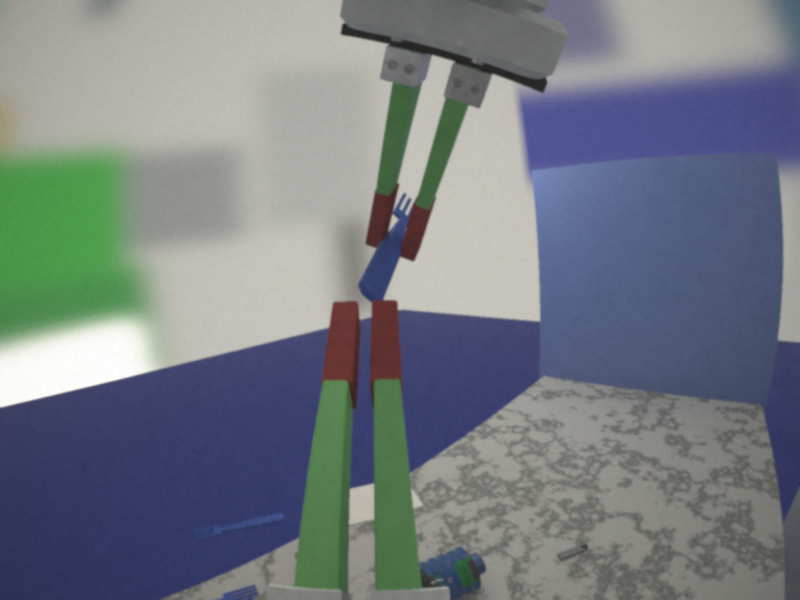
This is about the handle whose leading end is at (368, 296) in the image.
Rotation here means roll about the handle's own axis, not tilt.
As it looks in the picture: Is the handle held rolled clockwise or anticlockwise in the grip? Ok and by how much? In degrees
28° clockwise
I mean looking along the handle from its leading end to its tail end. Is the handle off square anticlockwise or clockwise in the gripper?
Clockwise
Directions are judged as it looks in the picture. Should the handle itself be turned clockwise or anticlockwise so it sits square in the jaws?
Anticlockwise
